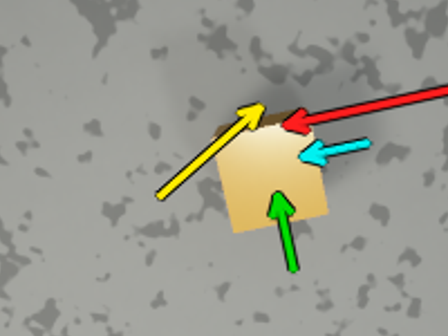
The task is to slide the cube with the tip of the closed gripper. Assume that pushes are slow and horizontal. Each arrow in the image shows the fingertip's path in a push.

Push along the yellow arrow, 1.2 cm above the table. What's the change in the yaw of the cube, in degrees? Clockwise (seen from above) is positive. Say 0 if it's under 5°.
50
